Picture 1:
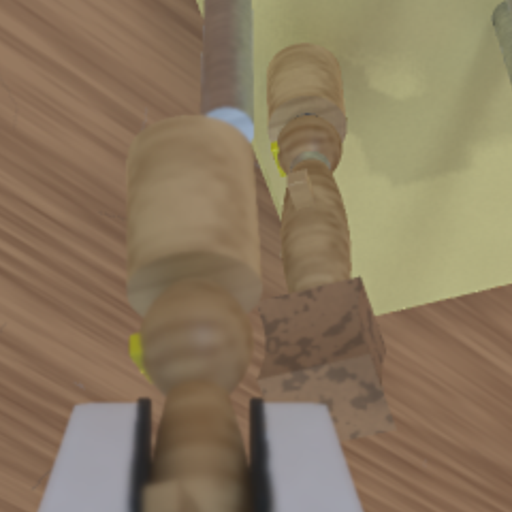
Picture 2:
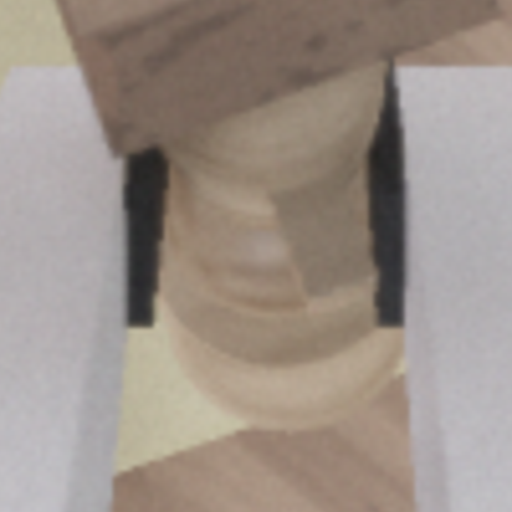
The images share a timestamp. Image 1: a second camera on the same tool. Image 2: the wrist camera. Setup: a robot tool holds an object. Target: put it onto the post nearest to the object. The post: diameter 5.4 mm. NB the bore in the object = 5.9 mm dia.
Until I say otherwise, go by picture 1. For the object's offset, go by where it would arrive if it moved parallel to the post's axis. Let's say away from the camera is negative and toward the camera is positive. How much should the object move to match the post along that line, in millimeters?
-4 mm
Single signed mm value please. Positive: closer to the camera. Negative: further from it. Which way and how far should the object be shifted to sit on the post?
-4
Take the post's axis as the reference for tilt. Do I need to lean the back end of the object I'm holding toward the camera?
Yes.
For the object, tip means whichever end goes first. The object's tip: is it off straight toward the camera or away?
Toward, by 14°.
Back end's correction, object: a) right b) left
b
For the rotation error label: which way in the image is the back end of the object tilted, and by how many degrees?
Right, 3°
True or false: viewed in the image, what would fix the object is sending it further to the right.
True
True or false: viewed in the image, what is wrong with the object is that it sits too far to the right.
False
